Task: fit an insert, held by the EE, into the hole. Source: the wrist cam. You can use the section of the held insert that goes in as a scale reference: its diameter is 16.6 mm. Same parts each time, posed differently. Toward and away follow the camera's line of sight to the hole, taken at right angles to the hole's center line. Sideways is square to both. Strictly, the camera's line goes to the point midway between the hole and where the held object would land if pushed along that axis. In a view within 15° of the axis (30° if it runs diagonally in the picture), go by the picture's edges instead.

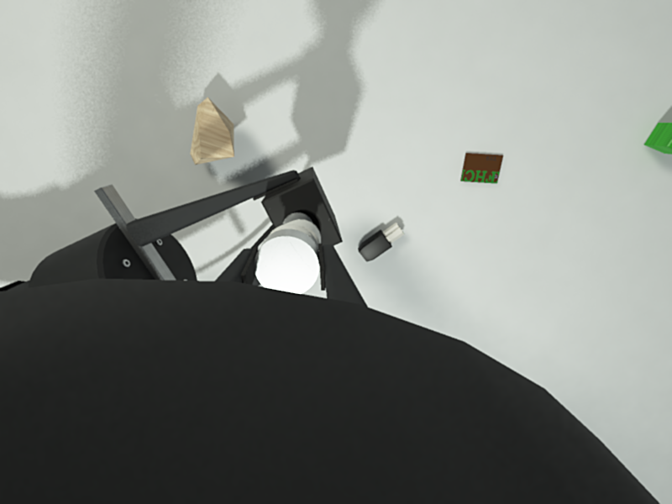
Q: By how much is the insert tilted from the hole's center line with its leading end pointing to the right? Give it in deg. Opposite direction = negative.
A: 3

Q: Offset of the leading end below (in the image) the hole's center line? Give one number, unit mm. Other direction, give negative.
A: 0.0

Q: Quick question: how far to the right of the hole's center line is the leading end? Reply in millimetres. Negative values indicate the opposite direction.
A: -2.8

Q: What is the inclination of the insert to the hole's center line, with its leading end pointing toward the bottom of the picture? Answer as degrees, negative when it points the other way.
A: -1

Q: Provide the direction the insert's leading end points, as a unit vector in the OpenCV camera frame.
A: [-0.02, -0.34, 0.94]

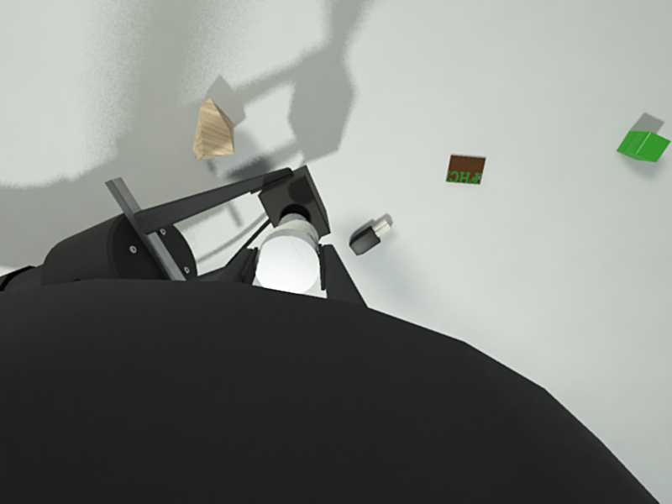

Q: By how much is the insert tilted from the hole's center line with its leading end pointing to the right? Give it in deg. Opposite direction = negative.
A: 0

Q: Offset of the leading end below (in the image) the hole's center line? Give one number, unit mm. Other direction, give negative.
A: 0.0

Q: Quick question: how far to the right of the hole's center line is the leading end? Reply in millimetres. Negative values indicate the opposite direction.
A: 0.0

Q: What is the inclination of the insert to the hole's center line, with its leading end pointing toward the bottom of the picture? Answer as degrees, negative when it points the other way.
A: 0

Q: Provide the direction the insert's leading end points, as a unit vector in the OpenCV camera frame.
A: [-0.07, -0.33, 0.94]

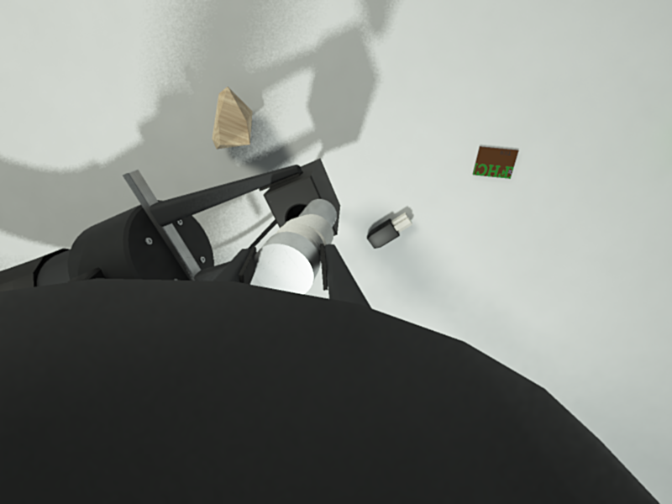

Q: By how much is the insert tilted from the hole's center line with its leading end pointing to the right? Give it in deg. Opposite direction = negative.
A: 8

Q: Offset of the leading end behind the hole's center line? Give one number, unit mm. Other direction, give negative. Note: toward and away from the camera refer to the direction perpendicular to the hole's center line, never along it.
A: -13.4

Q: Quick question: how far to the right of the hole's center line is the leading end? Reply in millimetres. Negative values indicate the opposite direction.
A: 9.4

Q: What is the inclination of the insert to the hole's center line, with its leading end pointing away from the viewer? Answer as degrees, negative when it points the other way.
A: -11

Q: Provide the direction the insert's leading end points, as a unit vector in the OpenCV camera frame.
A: [0.24, -0.50, 0.83]

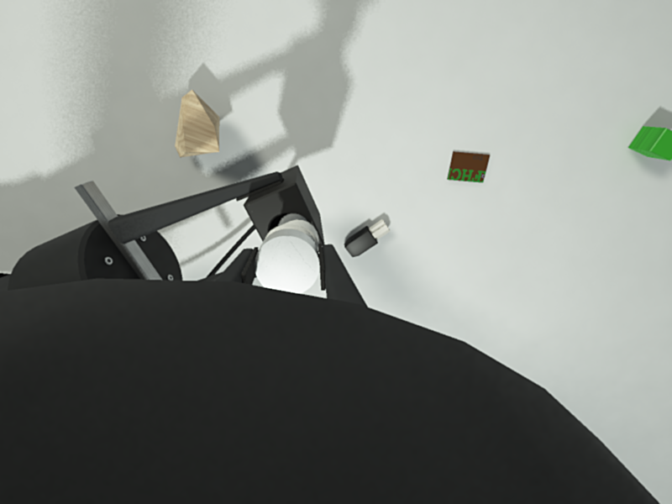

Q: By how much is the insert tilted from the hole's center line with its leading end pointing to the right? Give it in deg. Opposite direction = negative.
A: 1

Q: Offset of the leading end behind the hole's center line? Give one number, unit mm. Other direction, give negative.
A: -2.2

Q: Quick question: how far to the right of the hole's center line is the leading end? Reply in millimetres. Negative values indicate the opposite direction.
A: 4.2

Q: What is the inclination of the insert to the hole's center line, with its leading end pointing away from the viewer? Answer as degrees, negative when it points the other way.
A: 3

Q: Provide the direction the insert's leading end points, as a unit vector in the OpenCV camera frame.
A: [-0.07, -0.33, 0.94]

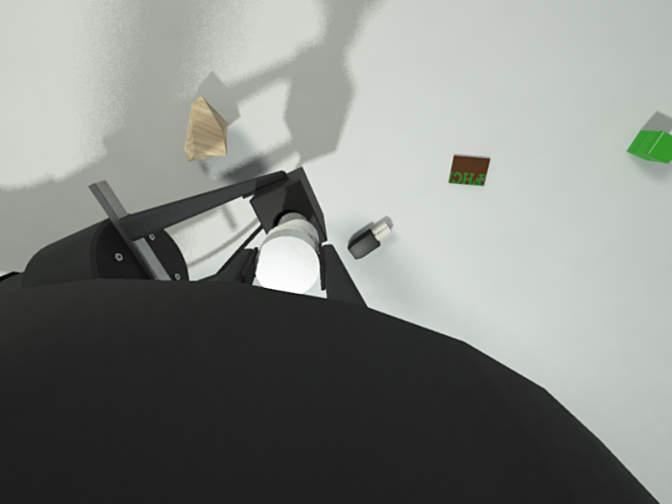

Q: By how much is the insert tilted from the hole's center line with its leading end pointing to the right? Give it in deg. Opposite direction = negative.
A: 0

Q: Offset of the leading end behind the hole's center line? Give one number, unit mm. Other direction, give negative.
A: -1.8

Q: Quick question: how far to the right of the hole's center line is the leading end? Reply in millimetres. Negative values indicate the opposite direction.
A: 2.2

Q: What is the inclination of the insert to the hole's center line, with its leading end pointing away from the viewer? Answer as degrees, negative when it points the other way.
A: 0

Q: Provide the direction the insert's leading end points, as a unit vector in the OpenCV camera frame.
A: [-0.07, -0.34, 0.94]

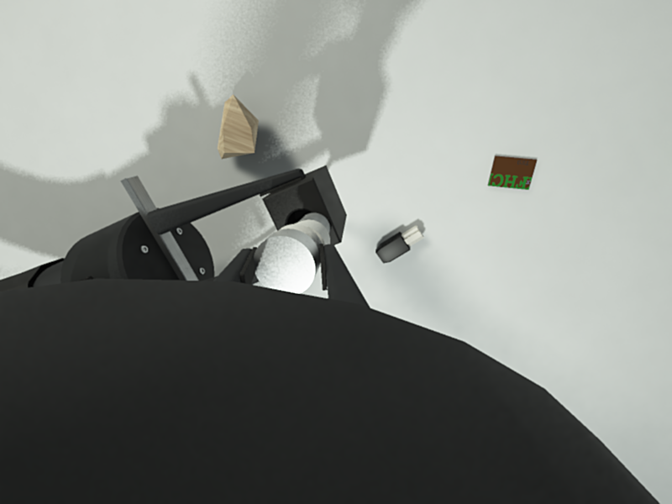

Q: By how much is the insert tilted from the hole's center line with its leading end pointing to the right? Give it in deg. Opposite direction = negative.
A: 4

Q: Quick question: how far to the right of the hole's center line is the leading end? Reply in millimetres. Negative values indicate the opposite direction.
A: 6.4

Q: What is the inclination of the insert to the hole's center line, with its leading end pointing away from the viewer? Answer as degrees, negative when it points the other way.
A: -3

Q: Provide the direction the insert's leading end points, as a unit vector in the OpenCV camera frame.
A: [0.16, -0.33, 0.93]

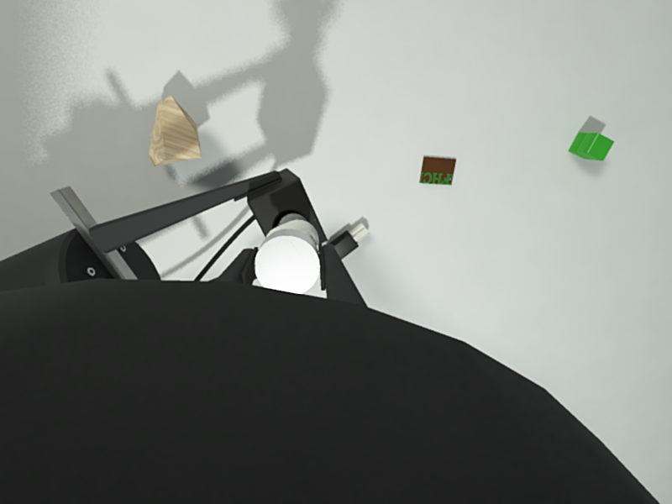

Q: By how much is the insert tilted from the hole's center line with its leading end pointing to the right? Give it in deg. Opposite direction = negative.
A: 9

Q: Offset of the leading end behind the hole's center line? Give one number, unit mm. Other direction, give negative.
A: 1.0

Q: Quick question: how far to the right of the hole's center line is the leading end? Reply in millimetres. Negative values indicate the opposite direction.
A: 1.5

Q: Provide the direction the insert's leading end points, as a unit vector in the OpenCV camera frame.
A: [-0.07, -0.33, 0.94]

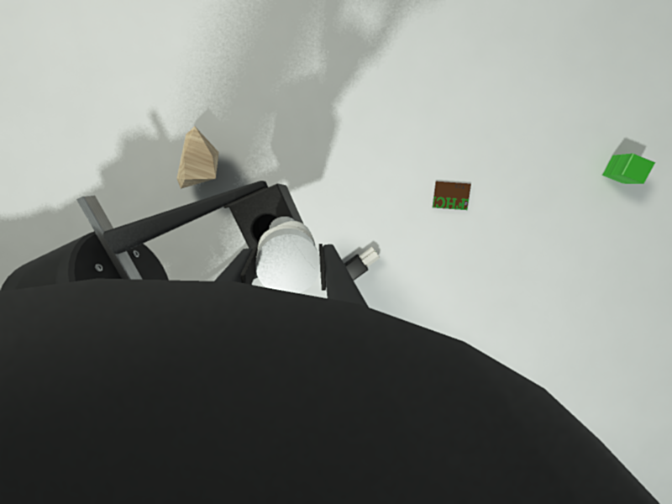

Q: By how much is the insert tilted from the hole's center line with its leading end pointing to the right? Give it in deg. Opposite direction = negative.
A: -6

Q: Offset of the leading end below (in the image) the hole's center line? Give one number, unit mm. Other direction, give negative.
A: -0.3

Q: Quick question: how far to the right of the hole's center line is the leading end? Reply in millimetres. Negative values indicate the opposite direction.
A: 10.3

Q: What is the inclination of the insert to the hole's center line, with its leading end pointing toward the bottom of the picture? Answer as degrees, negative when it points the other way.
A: -7

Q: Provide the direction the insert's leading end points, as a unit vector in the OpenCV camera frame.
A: [-0.17, -0.29, 0.94]
